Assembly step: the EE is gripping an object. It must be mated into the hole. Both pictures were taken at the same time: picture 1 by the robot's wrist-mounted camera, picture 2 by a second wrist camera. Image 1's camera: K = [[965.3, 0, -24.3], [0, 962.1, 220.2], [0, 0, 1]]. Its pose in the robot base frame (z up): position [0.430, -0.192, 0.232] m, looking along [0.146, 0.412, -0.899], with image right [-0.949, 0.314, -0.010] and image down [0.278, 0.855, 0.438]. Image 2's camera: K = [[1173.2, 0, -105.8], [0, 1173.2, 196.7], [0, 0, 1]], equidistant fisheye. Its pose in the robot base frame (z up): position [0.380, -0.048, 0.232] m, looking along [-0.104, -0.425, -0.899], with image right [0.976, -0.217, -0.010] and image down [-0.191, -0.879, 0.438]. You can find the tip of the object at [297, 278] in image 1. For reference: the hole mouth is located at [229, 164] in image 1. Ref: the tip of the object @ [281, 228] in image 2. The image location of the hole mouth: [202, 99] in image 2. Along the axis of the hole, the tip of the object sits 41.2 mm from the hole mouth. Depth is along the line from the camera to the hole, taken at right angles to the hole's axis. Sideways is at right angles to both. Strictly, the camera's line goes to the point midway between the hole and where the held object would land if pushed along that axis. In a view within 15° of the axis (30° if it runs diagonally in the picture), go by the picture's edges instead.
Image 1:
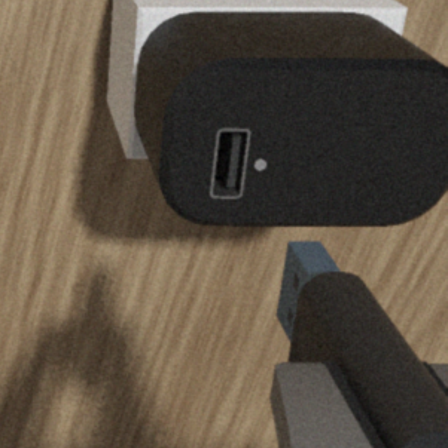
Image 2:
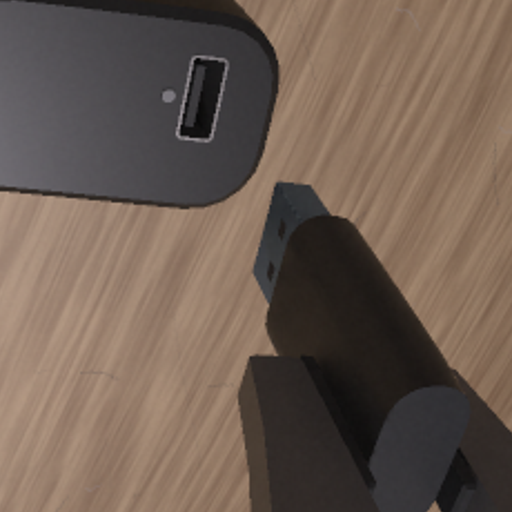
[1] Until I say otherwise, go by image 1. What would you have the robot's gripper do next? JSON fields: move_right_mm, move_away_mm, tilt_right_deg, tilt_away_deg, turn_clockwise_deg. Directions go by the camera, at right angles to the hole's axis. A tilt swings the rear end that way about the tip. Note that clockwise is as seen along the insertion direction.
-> {"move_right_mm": 0.0, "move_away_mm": 0.0, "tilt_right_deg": 0, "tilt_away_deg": 0, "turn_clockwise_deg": 0}
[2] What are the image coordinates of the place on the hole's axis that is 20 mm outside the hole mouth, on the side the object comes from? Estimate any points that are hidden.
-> [258, 212]
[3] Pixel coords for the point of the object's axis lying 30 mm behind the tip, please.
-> [377, 413]
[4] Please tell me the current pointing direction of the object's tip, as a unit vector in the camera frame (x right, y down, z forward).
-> [0.01, -0.44, 0.90]
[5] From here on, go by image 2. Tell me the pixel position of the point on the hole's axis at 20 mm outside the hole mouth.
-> [236, 154]
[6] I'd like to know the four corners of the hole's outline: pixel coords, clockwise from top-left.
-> [194, 57], [226, 61], [209, 139], [178, 136]
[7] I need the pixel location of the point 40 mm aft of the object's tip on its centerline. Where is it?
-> [399, 439]
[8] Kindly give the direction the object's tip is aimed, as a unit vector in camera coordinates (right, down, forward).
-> [0.01, -0.44, 0.90]
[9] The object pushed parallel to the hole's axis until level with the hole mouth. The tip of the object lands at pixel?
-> [202, 99]
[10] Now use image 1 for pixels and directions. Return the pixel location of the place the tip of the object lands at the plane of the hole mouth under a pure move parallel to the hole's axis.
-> [229, 163]
